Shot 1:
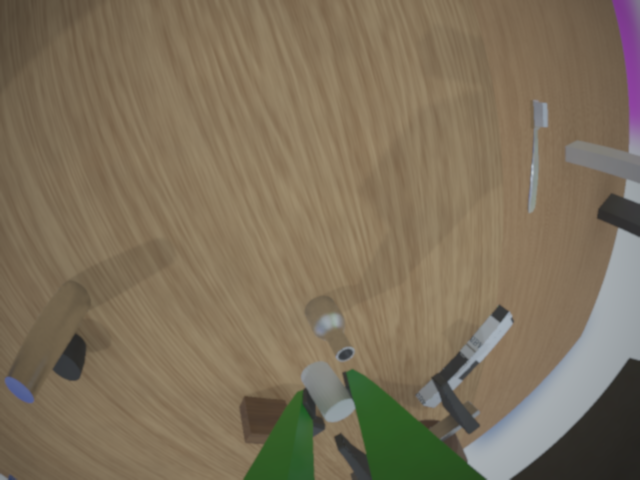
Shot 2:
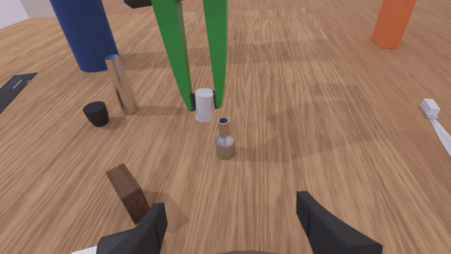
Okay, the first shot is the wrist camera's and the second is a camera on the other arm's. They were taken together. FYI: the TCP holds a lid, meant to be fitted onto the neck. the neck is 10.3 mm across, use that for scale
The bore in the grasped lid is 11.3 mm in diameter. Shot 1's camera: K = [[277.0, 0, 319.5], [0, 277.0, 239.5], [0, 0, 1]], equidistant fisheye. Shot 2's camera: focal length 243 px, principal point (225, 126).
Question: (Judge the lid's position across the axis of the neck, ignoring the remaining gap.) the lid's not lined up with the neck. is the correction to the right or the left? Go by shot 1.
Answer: to the right
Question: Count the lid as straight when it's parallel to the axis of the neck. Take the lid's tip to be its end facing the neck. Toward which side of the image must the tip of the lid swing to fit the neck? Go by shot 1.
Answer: Right
